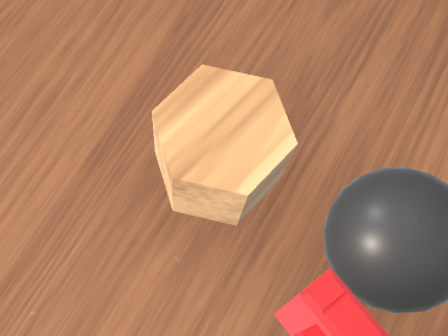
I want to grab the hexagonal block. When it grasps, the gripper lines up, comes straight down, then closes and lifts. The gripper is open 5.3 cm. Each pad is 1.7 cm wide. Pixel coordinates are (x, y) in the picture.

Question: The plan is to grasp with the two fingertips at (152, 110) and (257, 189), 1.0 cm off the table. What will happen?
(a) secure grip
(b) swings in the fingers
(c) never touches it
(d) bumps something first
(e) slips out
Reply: d
